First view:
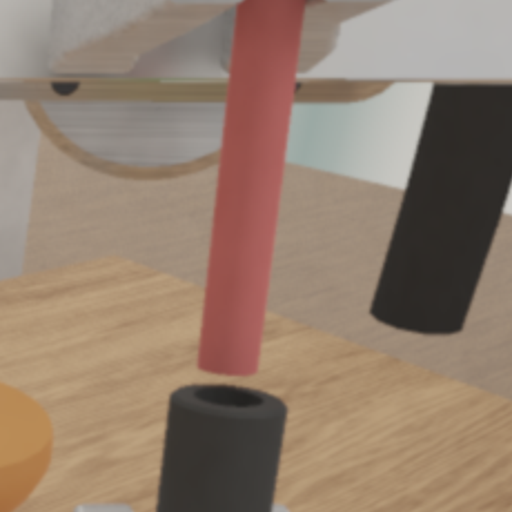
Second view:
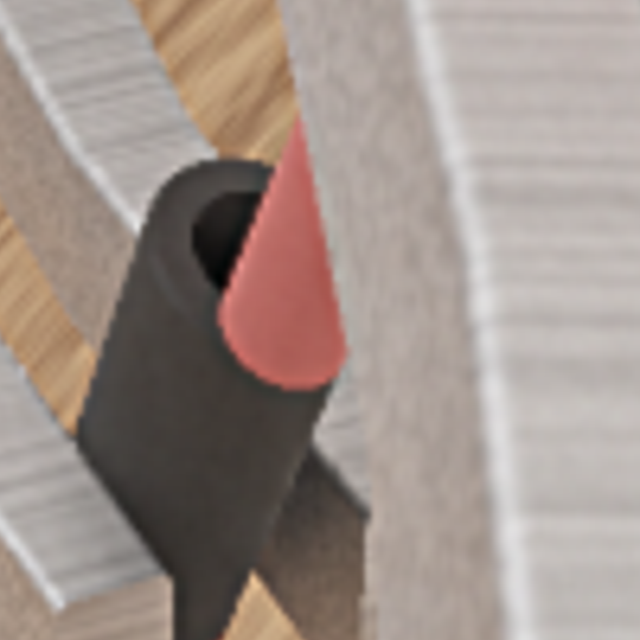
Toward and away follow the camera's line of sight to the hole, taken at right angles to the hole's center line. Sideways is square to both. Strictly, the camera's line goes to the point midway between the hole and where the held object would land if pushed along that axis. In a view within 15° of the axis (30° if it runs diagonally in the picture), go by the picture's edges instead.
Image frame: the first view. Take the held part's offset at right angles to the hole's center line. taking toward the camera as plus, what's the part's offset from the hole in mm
-4.4 mm
